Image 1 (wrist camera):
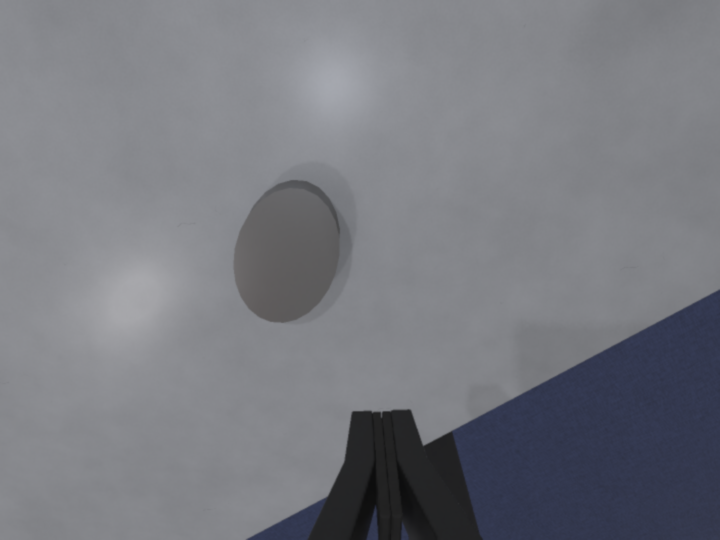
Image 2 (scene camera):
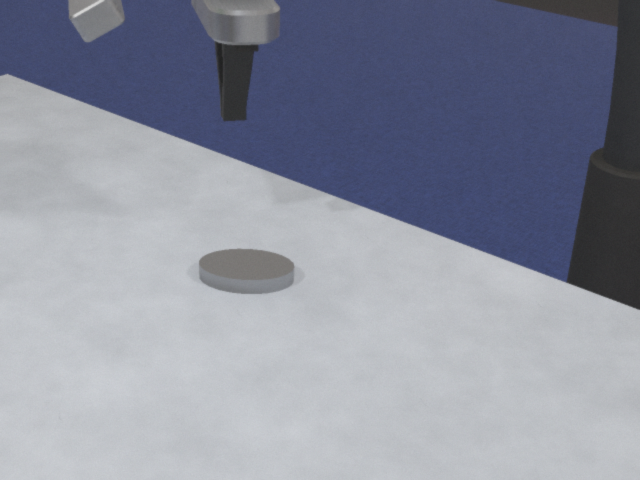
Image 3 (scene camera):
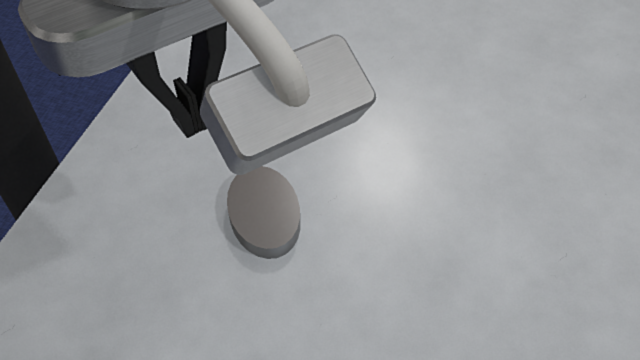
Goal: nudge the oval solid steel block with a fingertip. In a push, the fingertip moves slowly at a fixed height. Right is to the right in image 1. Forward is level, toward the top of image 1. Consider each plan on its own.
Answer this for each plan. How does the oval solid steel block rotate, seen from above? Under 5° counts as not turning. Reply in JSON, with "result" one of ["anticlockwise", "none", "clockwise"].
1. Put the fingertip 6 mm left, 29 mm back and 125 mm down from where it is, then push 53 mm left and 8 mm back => {"result": "clockwise"}
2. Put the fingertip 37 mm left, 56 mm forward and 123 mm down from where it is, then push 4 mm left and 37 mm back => {"result": "none"}
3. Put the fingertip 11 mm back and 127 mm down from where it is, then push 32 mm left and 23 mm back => {"result": "clockwise"}
